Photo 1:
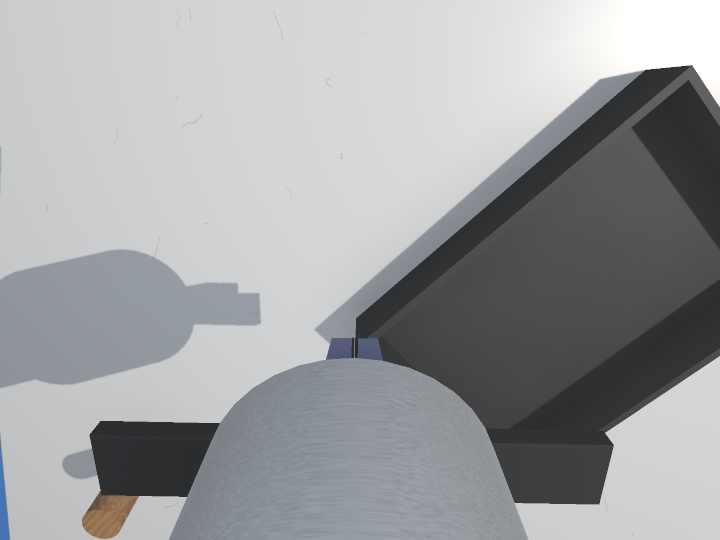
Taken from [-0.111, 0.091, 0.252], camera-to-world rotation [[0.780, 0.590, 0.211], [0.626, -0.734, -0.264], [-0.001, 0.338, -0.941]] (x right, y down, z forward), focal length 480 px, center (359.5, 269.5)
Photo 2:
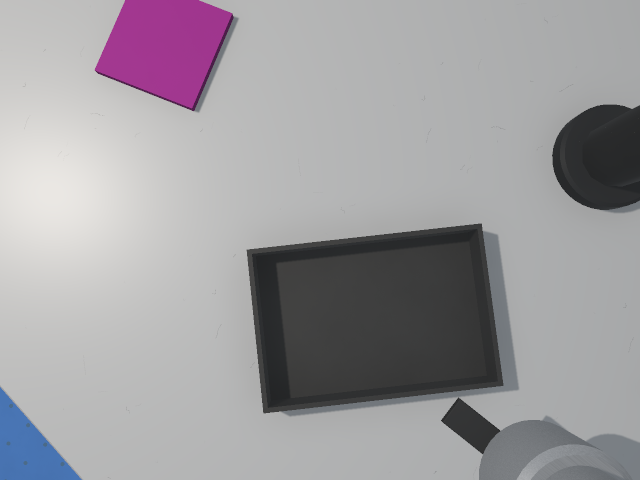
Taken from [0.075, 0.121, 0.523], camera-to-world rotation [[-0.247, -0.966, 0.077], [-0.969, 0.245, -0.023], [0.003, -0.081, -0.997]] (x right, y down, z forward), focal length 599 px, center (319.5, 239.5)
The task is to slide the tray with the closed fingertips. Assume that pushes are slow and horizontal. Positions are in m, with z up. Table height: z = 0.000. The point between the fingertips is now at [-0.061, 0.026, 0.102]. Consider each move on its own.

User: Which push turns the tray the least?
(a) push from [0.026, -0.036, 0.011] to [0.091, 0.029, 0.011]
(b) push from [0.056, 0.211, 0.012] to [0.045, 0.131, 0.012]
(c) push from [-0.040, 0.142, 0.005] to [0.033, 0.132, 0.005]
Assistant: (b)

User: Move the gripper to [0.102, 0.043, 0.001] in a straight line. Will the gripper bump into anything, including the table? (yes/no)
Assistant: yes

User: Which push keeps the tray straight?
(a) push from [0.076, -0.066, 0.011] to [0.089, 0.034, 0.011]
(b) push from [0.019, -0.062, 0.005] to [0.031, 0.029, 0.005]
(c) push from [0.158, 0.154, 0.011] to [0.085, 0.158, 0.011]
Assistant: (b)

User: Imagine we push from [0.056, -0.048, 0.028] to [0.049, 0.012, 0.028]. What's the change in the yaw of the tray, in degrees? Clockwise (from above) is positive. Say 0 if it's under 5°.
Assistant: 0

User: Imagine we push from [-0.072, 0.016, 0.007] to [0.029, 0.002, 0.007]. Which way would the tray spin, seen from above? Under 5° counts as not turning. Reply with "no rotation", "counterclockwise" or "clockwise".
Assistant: counterclockwise

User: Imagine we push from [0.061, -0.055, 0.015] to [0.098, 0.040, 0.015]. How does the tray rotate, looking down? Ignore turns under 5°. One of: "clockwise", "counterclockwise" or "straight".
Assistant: counterclockwise

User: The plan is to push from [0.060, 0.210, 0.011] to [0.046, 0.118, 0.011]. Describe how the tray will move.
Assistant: It slides along with almost no turn.

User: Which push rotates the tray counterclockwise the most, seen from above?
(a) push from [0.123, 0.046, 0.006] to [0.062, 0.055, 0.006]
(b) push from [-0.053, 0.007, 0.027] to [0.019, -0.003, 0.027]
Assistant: (b)

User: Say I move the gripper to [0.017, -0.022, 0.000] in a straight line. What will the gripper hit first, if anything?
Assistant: The tray

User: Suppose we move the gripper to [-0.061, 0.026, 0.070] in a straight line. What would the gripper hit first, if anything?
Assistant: Nothing
